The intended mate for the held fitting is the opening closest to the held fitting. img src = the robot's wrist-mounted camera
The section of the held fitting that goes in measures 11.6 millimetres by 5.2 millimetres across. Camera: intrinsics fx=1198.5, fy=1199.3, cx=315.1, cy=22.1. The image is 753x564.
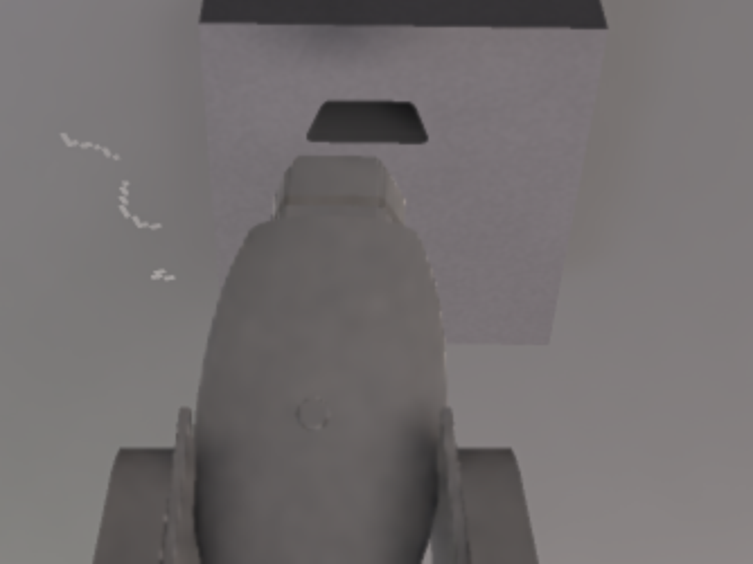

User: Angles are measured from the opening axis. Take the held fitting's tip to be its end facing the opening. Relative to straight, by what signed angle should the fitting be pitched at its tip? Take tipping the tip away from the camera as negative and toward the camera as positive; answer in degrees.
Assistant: -9°
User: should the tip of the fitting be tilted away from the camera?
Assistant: yes
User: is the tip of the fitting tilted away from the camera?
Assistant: no
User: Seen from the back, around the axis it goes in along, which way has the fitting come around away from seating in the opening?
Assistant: Counterclockwise
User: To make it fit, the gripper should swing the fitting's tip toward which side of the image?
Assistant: Left
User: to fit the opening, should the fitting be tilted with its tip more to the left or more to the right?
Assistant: left
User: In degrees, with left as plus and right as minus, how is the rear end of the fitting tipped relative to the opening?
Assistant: +3°
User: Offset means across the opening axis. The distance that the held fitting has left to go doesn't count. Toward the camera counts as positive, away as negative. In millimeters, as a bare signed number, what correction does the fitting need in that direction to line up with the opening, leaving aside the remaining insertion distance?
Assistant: -4.1
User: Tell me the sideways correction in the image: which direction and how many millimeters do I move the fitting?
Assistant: Right, 2.7 mm
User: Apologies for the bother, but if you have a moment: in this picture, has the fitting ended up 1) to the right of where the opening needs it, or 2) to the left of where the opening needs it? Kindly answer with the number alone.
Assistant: 2
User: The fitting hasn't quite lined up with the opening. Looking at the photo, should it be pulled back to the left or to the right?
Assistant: It should be pulled back to the right.
